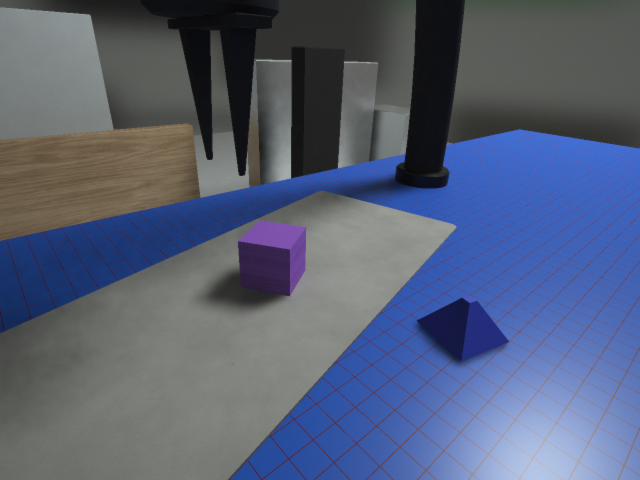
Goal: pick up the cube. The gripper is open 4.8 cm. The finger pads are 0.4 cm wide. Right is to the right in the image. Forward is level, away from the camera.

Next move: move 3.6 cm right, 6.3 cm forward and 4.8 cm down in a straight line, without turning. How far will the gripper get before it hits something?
All the way
